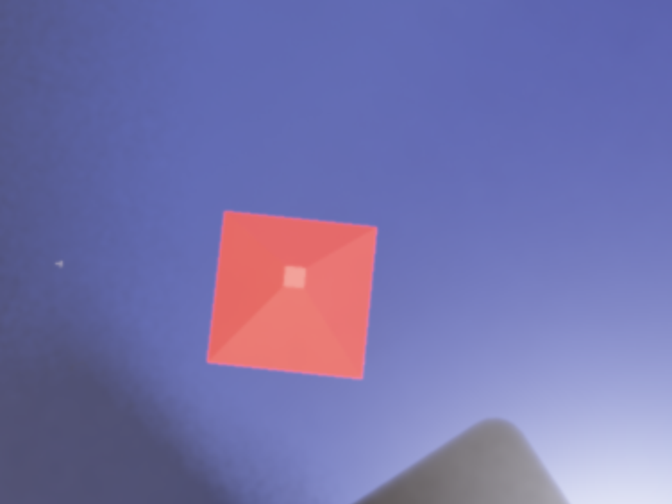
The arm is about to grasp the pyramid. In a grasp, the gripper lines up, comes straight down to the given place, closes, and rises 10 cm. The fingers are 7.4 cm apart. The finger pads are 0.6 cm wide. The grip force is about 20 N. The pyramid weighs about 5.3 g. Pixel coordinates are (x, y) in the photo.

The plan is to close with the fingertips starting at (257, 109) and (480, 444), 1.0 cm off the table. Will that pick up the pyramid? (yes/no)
no
